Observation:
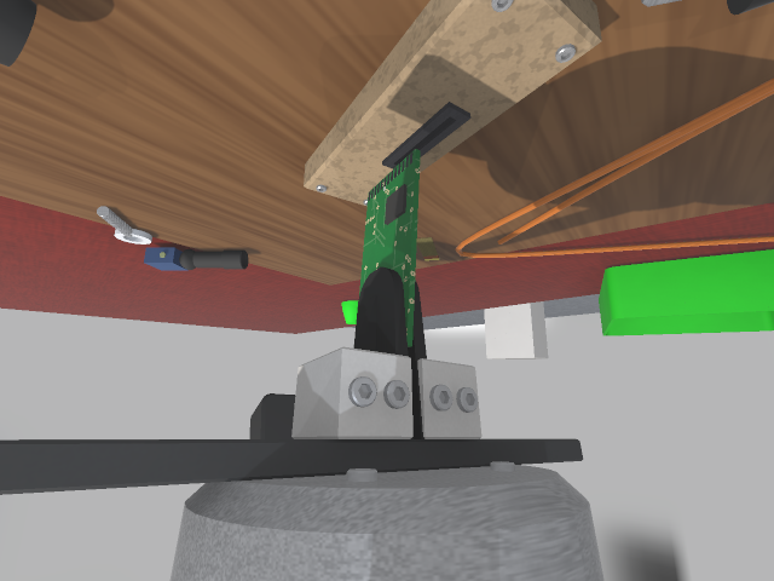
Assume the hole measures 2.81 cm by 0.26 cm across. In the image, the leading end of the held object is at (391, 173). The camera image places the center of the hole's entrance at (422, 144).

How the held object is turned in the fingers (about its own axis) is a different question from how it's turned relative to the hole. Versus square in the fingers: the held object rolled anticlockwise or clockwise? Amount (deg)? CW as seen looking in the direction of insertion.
anticlockwise, 2 degrees
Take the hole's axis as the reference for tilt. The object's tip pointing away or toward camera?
away
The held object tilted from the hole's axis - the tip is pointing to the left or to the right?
right
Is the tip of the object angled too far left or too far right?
Too far right
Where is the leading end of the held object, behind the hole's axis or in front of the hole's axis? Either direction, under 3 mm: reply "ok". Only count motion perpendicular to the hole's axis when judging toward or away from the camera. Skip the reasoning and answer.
ok
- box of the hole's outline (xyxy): [393, 116, 456, 166]
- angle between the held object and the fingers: 6 degrees
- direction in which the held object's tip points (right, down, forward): [0.06, -0.95, 0.29]
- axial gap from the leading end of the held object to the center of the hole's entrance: 10.2 mm
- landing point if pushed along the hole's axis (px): (392, 143)
